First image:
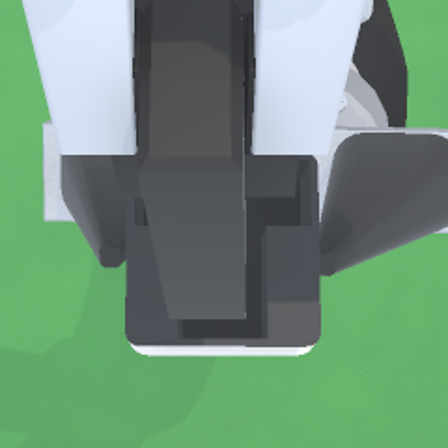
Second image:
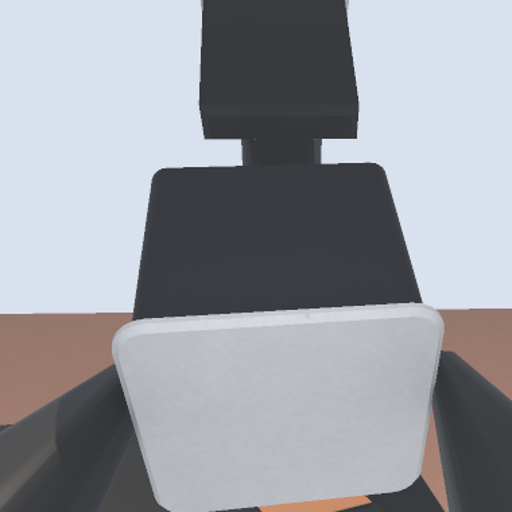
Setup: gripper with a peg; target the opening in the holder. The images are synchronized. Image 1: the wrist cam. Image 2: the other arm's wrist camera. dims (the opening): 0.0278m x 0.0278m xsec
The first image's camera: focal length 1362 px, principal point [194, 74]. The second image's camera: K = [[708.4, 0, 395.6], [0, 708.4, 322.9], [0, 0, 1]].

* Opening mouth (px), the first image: [222, 248]
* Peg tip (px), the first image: [208, 235]
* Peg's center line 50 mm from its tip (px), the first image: [194, 87]
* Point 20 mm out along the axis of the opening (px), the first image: [223, 238]
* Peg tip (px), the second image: [283, 167]
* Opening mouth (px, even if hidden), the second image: [276, 257]
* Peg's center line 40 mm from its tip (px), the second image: [275, 19]
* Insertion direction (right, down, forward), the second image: [0.17, 0.69, -0.70]
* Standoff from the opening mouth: 23.6 mm
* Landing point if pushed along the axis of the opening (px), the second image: [291, 255]
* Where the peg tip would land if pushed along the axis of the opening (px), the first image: [208, 247]
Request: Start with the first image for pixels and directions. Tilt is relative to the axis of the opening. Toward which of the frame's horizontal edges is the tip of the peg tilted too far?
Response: Toward the bottom edge
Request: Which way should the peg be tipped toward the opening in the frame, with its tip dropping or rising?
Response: rising
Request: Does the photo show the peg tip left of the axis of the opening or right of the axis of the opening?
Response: Left
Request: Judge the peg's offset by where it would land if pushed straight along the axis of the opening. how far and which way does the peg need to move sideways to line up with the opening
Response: 2.2 mm right
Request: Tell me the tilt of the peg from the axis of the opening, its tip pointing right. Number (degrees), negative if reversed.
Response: 1
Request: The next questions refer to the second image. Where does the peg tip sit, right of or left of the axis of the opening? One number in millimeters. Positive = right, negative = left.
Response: 2.2
